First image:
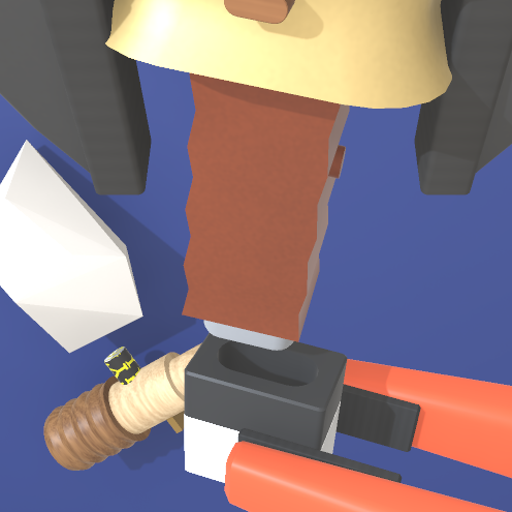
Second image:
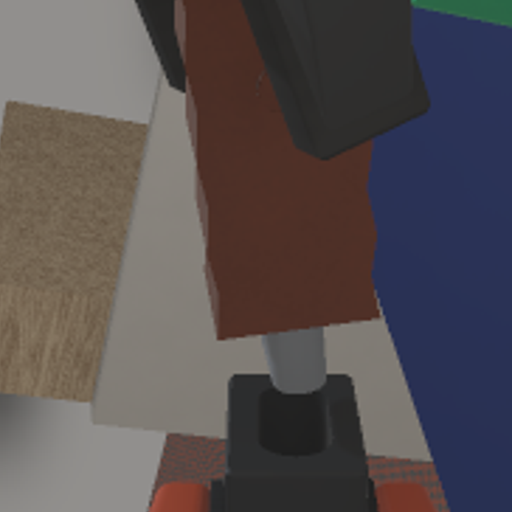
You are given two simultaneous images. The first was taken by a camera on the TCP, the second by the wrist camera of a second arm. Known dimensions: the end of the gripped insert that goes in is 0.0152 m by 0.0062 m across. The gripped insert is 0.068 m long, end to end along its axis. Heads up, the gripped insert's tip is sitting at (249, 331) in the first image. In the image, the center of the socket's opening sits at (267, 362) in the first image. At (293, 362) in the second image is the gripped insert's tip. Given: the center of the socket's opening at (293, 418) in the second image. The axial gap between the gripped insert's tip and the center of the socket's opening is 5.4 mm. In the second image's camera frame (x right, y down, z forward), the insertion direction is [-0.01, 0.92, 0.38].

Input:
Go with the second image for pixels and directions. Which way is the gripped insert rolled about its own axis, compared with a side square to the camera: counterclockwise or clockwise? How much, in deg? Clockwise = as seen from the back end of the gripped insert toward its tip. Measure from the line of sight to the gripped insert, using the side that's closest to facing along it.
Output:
counterclockwise, 5.9 degrees

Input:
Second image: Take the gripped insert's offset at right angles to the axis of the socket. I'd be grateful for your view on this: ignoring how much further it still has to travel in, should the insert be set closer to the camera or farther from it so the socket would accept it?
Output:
closer

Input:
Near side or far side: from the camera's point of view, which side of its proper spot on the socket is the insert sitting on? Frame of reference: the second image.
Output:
Far side

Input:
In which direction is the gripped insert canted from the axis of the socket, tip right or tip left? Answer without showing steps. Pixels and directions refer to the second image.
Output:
right

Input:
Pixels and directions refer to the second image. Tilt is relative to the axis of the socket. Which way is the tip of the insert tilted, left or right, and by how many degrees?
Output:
Right, 5.1 degrees

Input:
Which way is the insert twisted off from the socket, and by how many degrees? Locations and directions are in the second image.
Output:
Counterclockwise, 6.4°

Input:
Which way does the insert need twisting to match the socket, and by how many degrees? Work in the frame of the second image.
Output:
Clockwise, 6.4°

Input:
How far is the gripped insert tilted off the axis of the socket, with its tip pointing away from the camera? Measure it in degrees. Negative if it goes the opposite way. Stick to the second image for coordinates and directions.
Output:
+4.4

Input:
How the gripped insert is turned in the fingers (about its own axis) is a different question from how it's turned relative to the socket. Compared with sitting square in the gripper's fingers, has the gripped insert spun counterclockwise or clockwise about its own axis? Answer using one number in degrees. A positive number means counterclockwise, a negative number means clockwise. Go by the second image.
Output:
-12.4
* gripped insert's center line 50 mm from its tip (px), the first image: (283, 35)
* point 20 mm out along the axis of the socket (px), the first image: (275, 261)
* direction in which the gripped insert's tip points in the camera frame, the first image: [-0.11, 0.73, 0.67]
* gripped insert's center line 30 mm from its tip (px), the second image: (271, 107)
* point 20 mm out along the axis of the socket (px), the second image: (296, 251)
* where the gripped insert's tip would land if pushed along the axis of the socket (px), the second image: (293, 404)
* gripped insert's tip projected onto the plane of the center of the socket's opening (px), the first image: (247, 356)

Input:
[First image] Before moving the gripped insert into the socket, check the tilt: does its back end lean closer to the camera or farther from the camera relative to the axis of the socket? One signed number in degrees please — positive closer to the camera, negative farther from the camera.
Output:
+6.3

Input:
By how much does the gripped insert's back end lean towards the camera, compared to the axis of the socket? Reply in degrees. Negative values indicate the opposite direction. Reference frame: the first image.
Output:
+6.3

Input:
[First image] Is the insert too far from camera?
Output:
Yes
